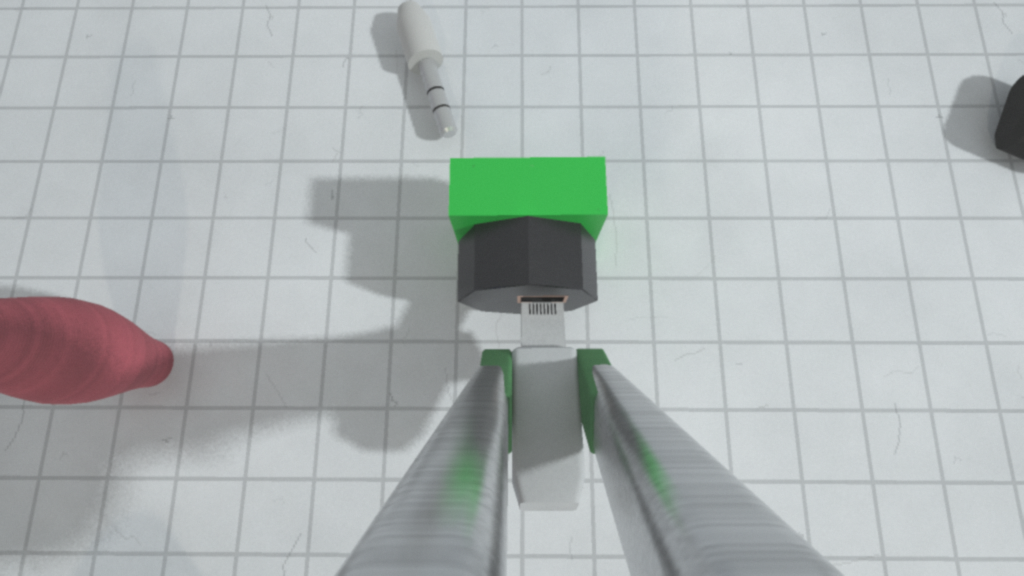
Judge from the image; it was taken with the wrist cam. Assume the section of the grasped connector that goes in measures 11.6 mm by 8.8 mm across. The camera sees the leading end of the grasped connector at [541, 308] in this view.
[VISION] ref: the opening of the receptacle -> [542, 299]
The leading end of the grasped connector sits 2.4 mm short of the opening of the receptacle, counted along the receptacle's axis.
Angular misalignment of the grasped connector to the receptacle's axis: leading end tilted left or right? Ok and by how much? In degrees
left, 1 deg
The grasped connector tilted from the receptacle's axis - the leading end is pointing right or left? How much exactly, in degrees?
left, 1 deg
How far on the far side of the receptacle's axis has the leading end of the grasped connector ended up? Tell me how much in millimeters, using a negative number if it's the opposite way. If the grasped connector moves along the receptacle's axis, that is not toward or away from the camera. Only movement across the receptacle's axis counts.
0.7
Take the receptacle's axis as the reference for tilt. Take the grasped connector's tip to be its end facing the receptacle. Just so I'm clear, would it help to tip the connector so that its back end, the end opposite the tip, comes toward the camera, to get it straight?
No
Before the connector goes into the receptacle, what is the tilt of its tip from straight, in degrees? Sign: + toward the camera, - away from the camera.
-20°
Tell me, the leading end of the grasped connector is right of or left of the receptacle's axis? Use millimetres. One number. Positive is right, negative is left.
-0.2
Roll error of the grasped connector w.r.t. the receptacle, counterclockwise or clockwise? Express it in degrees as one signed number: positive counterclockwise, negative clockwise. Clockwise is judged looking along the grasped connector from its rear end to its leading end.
0
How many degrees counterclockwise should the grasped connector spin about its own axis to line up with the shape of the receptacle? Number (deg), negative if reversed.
0
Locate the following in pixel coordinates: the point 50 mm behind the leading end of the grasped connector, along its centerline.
[548, 493]
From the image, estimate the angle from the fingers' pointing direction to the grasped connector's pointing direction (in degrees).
45 deg
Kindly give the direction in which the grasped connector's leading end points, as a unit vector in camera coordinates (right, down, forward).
[0.00, -0.84, 0.55]
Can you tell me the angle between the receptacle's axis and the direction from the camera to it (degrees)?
78 deg
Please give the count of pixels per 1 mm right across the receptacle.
3.6
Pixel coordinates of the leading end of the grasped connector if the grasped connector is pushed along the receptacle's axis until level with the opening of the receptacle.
[541, 299]
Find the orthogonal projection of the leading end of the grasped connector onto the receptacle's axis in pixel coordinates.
[542, 307]
